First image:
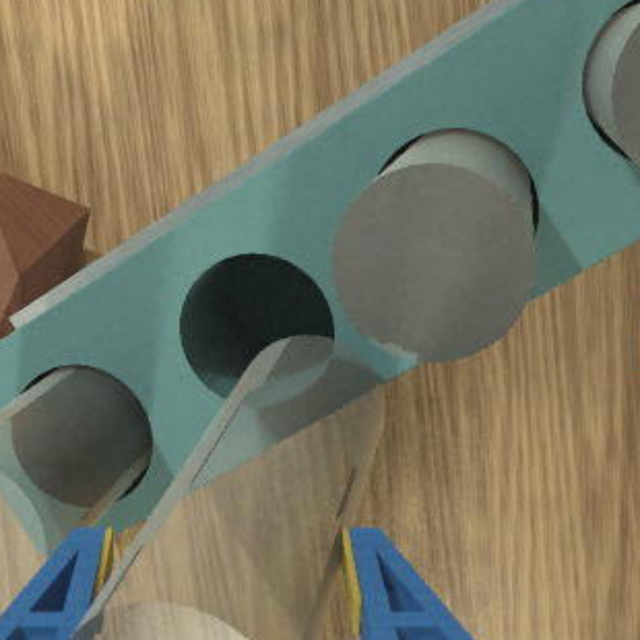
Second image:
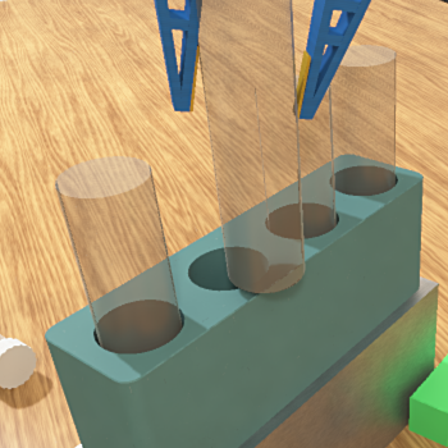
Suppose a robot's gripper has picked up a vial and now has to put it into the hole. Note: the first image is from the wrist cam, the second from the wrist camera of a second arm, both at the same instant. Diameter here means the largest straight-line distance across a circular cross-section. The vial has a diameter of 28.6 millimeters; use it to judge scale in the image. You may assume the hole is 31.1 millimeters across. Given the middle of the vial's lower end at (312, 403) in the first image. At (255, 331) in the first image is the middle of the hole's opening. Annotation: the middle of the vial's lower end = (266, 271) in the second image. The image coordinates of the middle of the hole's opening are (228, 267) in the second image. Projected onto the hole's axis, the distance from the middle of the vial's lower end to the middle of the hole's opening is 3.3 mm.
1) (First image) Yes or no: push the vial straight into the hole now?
No. Swing the vial's tail end 4° toward the top of the picture, pivoting on its tip. Shift the vial 11.9 mm to the left and 12.9 mm toward the top of the picture. Then slide it straight in.
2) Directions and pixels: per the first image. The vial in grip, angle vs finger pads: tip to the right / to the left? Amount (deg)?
13° right
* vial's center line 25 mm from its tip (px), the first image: (288, 453)
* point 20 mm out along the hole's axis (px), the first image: (233, 356)
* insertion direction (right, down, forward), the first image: [0.23, -0.24, 0.95]
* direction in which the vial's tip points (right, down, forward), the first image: [0.23, -0.31, 0.92]
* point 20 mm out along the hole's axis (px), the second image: (222, 221)
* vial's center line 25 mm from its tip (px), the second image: (261, 213)
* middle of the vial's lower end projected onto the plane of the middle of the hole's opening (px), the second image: (267, 278)
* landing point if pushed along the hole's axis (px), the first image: (314, 399)
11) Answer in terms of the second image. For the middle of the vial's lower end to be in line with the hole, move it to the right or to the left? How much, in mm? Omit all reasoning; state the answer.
13.9 mm left
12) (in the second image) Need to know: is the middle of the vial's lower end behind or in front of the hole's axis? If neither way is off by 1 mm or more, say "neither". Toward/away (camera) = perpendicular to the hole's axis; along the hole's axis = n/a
in front
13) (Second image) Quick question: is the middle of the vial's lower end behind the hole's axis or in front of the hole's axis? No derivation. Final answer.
in front
